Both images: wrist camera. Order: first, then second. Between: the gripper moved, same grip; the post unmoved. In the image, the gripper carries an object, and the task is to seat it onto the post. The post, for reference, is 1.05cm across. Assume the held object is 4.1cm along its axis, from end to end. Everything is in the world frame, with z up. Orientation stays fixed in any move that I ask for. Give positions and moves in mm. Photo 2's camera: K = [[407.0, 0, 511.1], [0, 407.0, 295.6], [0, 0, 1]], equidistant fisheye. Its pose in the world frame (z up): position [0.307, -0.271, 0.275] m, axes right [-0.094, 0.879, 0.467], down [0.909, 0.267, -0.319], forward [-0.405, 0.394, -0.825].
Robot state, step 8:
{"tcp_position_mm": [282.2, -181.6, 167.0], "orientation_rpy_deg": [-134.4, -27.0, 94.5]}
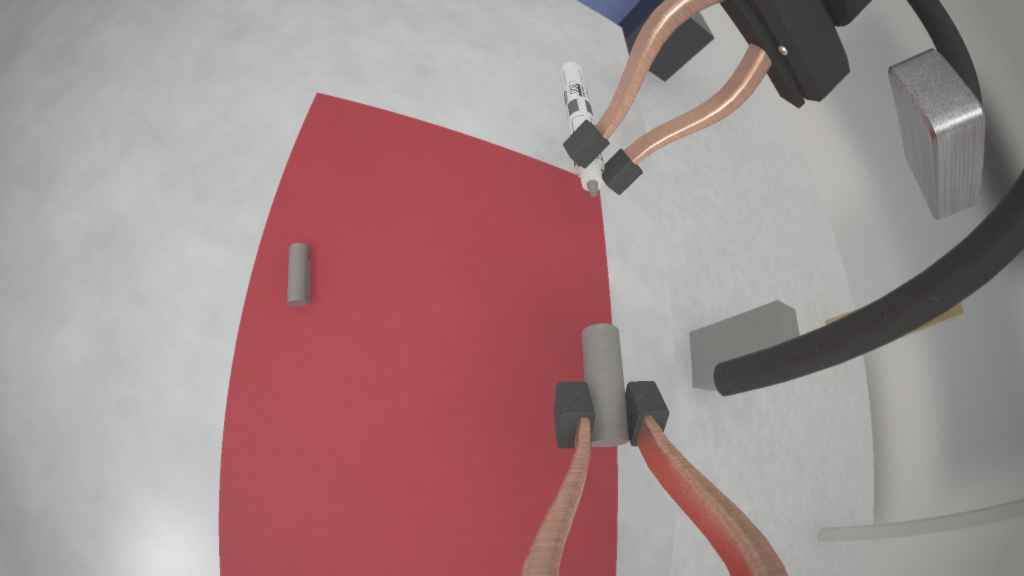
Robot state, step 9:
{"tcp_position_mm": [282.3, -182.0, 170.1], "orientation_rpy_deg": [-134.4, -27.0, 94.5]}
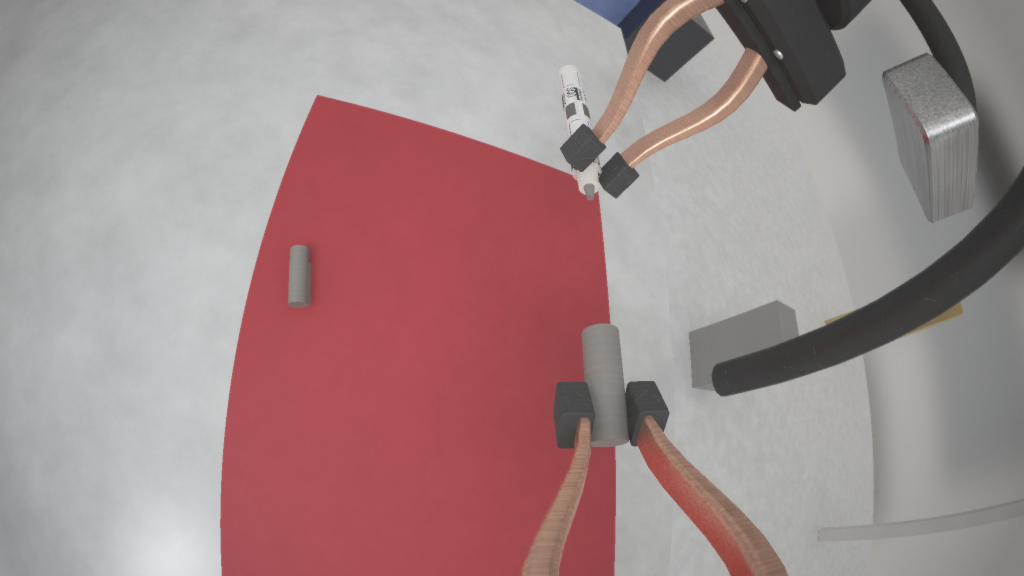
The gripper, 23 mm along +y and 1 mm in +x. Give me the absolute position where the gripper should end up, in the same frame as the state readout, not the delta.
[283.3, -159.0, 170.1]
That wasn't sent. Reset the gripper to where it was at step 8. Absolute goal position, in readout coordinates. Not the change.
[282.2, -181.6, 167.0]
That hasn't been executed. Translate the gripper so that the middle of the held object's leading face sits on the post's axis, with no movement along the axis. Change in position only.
[-0.5, 0.8, 2.9]
